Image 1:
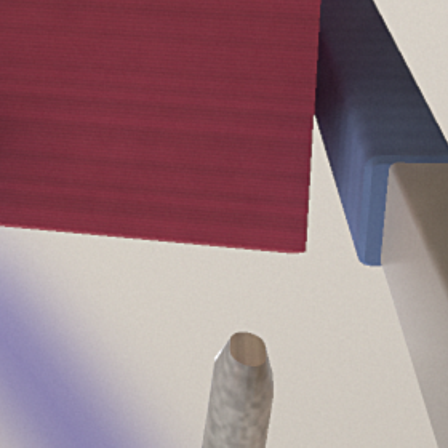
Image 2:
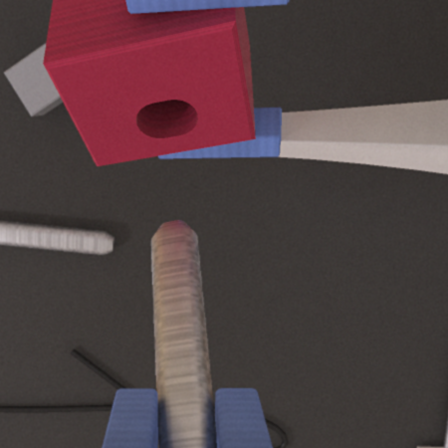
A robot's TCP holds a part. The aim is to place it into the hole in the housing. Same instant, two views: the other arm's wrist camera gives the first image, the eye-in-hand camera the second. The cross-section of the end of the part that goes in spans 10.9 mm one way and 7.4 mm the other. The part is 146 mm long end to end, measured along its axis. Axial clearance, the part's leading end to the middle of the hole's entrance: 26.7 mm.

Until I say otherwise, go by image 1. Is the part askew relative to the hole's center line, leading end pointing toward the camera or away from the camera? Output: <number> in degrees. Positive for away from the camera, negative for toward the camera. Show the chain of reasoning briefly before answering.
Leading end at (247, 348)
10 mm back along its center line: (236, 421)
If it were straight, that would be at (244, 417)
The difference has a component of 5.4 px toward the camera
At about 6.21 px/mm, that's 5.4 / 6.21 = 0.9 mm
Its rear end leans asin(0.9 / 10) = 5° that way, so its leading end points away from the camera
Answer: 5
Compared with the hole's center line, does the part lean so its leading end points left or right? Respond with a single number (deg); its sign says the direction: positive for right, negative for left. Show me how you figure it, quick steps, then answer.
Leading end at (247, 348)
10 mm back along its center line: (236, 421)
If it were straight, that would be at (244, 417)
The difference has a component of 8.2 px left
At about 8.07 px/mm, that's 8.2 / 8.07 = 1.0 mm
Its rear end leans asin(1.0 / 10) = 6° that way, so its leading end points right
Answer: 6
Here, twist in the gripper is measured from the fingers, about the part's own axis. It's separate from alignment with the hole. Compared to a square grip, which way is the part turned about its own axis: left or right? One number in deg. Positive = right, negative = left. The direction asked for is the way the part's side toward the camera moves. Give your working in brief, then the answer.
Across its leading end, its midline runs from (229, 345) to (265, 351)
Square in the fingers, that would run from (230, 347) to (265, 349)
So it's rolled about 11° left
Answer: -11
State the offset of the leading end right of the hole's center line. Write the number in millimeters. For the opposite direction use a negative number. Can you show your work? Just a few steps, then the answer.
Leading end at (247, 348), hole at (190, 146)
Gap along the axis ≈ 26.7 mm
Pushed straight in, it lands at (256, 151)
Its miss has a component of 65.9 px right
Scale that way ≈ 8.55 px/mm
Offset = 65.9 / 8.55 = 7.7 mm
Answer: 7.7
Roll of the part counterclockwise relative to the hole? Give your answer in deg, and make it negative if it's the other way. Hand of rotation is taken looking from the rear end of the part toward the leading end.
-2
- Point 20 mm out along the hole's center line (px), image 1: (186, 294)
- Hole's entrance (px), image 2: (166, 119)
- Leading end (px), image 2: (173, 227)
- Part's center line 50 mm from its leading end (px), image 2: (186, 423)
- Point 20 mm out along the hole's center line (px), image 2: (165, 184)
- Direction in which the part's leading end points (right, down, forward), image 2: [-0.04, -0.84, 0.55]
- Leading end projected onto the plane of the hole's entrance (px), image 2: (174, 141)
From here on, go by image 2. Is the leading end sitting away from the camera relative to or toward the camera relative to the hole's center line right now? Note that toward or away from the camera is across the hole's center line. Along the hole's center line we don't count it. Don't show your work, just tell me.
Away
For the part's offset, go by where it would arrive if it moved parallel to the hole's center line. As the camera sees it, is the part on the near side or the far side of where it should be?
the far side
